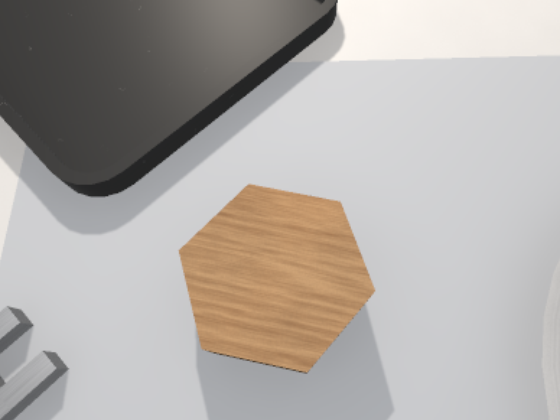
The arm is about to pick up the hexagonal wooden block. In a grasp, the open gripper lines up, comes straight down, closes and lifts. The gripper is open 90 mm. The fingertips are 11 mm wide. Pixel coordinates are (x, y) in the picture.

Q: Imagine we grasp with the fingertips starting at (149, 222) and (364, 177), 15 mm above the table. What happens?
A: It slips out as the fingers close.
